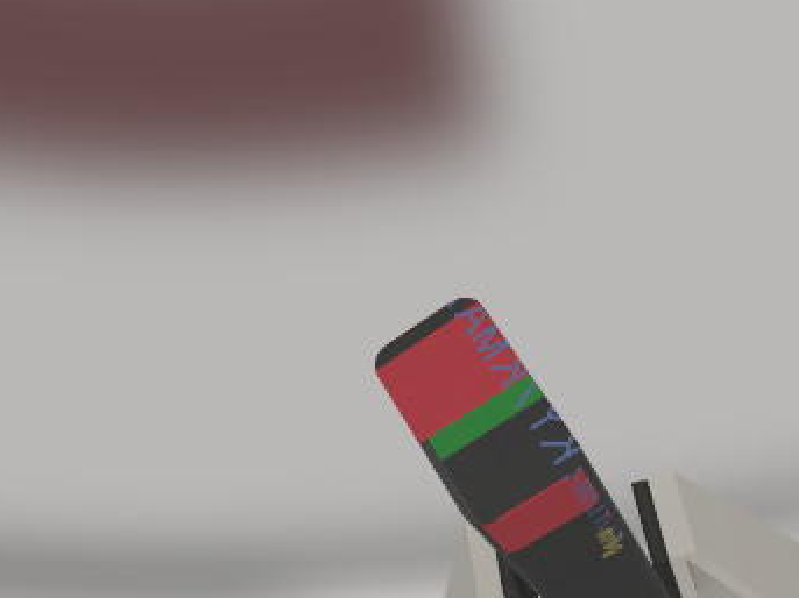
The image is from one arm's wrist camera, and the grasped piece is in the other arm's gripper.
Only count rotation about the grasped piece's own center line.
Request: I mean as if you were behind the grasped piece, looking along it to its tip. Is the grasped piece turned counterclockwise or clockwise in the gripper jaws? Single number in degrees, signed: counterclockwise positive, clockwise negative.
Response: -18
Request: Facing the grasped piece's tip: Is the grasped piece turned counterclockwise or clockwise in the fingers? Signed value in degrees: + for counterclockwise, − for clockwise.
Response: 18
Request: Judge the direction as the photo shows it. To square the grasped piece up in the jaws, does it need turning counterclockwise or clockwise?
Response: clockwise
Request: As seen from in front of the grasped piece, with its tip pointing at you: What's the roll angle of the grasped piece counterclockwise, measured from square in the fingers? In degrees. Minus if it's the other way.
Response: 18
